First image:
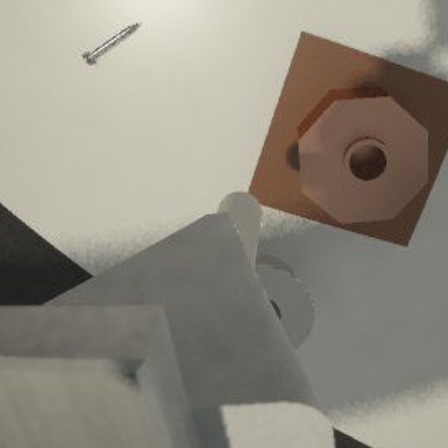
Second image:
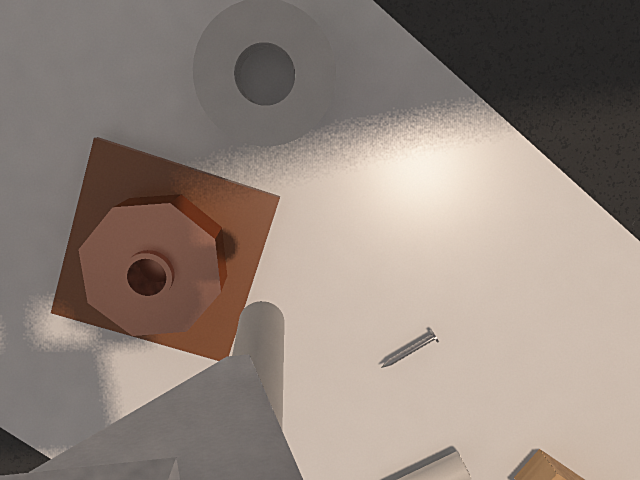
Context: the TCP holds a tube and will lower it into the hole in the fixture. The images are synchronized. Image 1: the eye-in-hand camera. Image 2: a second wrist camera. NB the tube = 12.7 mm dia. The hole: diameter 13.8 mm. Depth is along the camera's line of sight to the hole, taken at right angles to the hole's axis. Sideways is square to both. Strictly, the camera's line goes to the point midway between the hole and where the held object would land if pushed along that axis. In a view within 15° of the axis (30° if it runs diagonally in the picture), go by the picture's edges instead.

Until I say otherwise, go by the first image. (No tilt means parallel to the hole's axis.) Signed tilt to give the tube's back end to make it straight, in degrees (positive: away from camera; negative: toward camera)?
+4°

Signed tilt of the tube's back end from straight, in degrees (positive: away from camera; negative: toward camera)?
-4°

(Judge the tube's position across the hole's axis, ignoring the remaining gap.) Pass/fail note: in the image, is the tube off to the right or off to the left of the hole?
Off to the left

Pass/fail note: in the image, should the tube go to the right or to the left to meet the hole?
To the right
